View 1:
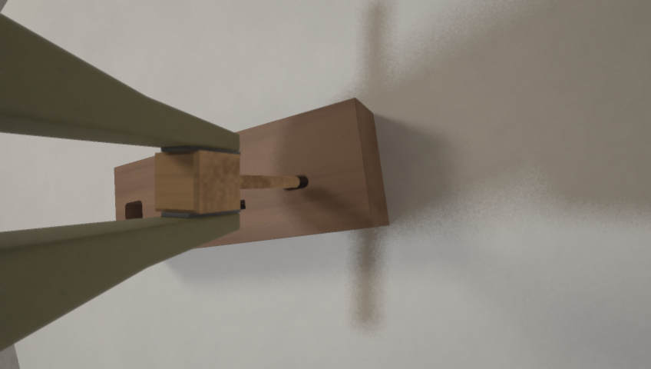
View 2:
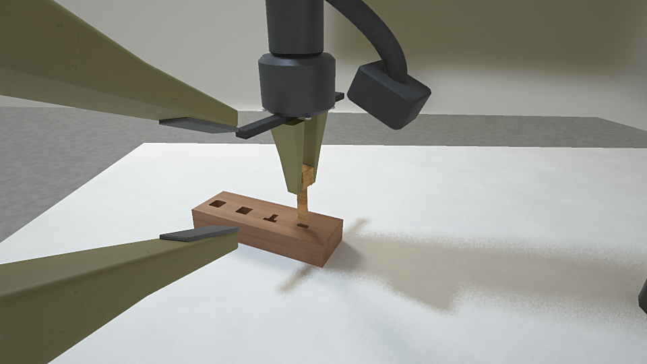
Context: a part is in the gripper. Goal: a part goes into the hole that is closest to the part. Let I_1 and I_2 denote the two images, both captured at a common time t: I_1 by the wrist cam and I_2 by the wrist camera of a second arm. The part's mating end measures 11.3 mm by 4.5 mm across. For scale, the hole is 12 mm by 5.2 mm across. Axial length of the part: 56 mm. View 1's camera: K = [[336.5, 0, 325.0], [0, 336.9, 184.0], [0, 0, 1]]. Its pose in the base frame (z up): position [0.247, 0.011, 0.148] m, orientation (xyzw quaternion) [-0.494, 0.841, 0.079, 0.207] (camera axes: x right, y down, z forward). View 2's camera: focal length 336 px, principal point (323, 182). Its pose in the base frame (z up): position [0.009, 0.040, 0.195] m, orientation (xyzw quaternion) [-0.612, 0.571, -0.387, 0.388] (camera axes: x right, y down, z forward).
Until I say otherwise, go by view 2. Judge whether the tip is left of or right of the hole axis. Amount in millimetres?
0.0 mm
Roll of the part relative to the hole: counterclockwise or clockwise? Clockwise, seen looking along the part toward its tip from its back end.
Clockwise
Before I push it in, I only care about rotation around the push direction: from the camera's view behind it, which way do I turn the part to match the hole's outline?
Counterclockwise
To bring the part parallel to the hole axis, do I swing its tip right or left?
Left
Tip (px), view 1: (287, 182)
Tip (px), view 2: (303, 219)
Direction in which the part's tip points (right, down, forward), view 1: [0.42, -0.01, 0.91]
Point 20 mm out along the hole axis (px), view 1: (268, 179)
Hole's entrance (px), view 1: (295, 183)
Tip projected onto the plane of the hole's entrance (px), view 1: (295, 183)
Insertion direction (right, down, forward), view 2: [-0.03, 0.92, 0.40]
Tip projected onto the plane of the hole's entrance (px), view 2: (302, 225)
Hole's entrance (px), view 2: (302, 225)
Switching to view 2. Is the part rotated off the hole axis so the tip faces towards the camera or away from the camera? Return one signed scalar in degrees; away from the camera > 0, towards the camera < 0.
4.0
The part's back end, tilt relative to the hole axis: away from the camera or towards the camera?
Towards
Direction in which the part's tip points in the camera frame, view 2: [0.00, 0.89, 0.46]
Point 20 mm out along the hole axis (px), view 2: (303, 207)
